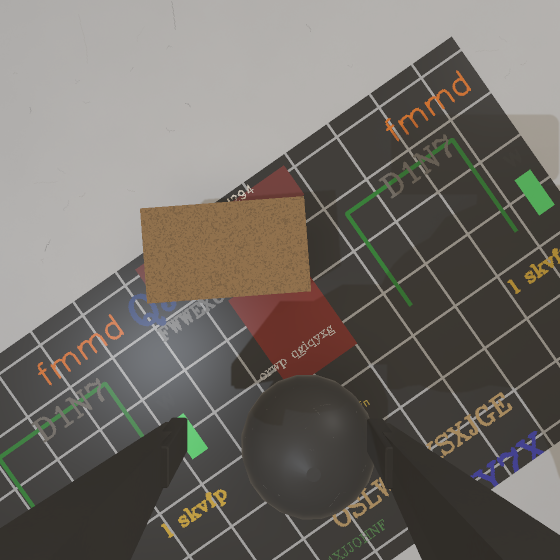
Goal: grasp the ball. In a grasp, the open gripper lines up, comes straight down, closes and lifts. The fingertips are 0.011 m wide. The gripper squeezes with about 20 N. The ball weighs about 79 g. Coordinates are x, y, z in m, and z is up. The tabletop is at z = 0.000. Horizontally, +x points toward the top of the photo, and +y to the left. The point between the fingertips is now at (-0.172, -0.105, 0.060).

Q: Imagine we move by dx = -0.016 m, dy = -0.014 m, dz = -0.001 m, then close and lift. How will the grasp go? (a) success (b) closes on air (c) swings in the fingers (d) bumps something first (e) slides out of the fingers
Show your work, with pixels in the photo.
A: Open fingertips: (221, 473) and (399, 473)
Their height above the table: 0.059 m
Way in: clear.
The fingers overlap it by 0.004 m from their tips.
They meet a corner or a slope.
That's too steep for friction to hold.
Answer: e
